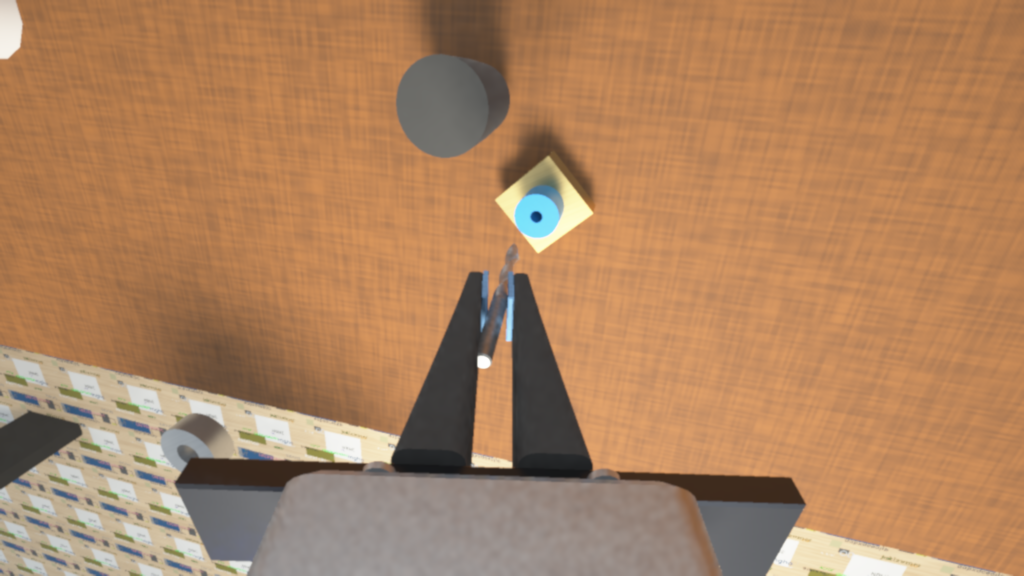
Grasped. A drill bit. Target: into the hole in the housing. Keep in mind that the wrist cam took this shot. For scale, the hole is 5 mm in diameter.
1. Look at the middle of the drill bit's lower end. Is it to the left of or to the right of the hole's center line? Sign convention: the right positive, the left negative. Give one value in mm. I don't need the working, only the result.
0
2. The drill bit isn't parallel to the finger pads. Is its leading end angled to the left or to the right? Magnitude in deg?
right, 9°
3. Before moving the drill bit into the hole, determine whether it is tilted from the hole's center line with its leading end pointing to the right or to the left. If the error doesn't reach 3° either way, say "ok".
left
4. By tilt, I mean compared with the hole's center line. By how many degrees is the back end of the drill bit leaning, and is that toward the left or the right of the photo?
4°, toward the right.
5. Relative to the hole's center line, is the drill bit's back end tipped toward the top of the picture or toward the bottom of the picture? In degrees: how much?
down, 10°
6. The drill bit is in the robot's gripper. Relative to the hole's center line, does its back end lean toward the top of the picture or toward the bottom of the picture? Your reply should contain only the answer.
down
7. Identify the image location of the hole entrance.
[536, 216]
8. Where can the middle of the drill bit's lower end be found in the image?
[514, 249]
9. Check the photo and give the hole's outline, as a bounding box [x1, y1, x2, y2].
[530, 210, 542, 222]
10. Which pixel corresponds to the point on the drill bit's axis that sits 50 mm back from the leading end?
[485, 348]
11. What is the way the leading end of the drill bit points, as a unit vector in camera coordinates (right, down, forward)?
[0.17, -0.56, 0.81]
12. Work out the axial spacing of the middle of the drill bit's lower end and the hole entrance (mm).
39 mm
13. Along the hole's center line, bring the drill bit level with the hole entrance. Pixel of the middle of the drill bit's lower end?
[536, 216]
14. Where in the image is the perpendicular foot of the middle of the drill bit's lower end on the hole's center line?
[514, 249]
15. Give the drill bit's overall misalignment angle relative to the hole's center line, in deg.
11°
